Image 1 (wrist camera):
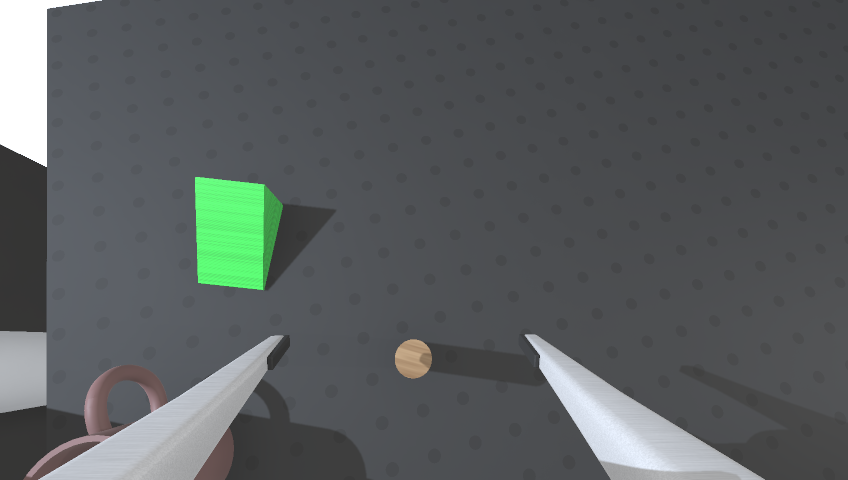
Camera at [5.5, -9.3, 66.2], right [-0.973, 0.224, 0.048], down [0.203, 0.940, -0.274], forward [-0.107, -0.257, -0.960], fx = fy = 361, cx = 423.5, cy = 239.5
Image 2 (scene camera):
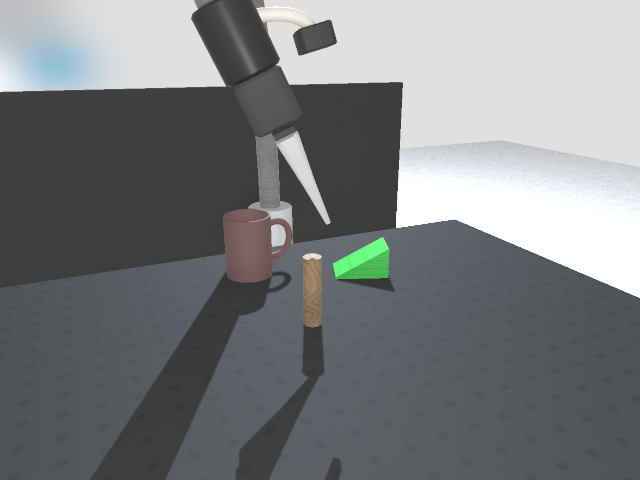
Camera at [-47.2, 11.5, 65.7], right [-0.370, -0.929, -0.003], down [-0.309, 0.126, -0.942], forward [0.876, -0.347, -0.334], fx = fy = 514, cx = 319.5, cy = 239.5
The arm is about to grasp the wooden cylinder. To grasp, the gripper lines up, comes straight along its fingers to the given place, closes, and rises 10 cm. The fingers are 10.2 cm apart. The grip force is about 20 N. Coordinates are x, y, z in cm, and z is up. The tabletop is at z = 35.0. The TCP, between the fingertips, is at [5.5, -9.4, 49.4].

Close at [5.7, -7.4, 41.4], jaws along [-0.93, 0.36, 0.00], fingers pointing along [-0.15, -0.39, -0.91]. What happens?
A finger catches its edge, and pushes it aside.
